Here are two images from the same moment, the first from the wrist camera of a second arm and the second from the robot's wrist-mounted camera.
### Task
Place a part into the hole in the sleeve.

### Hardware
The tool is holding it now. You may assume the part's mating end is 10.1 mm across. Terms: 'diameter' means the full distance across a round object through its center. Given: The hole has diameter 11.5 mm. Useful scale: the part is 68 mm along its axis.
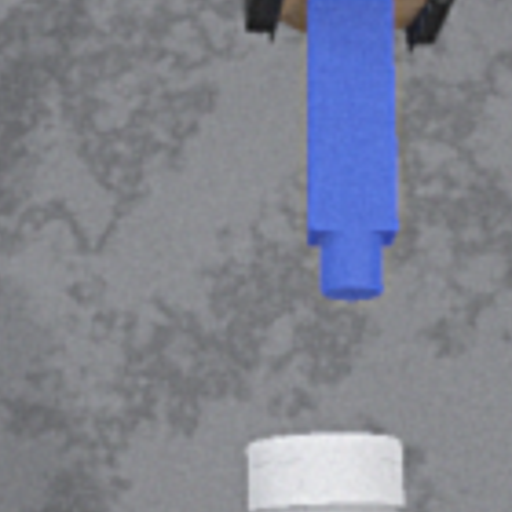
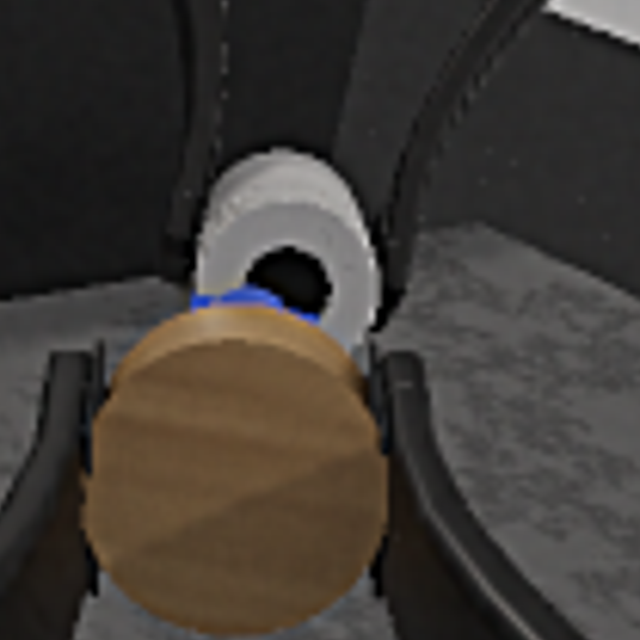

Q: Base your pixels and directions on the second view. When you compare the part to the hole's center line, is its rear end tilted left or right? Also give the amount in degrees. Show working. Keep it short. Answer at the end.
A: Leading end at x=248, y=327
50 mm back along its center line: x=238, y=438
If it were straight, that would be at x=250, y=448
The difference has a component of 11.8 px left
At about 10.52 px/mm, that's 11.8 / 10.52 = 1.1 mm
Its rear end leans asin(1.1 / 50) = 1° that way, so its leading end points right
Final answer: Left, 1°

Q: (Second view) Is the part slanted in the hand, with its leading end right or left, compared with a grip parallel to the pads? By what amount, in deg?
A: Right, 1°
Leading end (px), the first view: x=352, y=294
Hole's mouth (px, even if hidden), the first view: x=324, y=443
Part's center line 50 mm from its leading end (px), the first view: x=348, y=16
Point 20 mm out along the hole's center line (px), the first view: x=320, y=319
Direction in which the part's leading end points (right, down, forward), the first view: [0.01, 0.99, -0.14]
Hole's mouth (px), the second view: x=287, y=289
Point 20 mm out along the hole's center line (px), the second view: x=291, y=324
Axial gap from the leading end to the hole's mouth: 24.2 mm
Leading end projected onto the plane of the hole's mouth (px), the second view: x=247, y=285
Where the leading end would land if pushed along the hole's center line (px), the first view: x=357, y=442

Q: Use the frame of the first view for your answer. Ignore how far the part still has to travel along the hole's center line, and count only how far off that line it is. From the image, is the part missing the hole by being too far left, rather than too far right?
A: No

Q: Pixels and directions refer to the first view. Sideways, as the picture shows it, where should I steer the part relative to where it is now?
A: Further left

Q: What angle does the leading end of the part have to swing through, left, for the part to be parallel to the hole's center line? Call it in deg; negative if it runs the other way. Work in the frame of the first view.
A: -2
